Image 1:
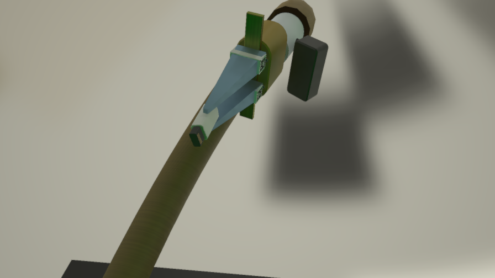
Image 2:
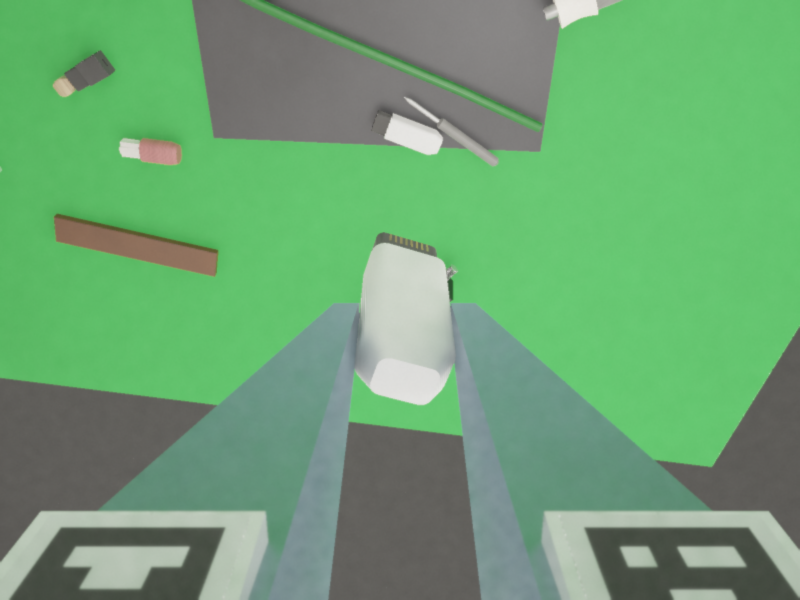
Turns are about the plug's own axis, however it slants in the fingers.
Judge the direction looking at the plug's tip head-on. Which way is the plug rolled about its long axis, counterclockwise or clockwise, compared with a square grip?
Counterclockwise
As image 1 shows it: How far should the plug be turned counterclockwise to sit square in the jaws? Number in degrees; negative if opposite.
-18
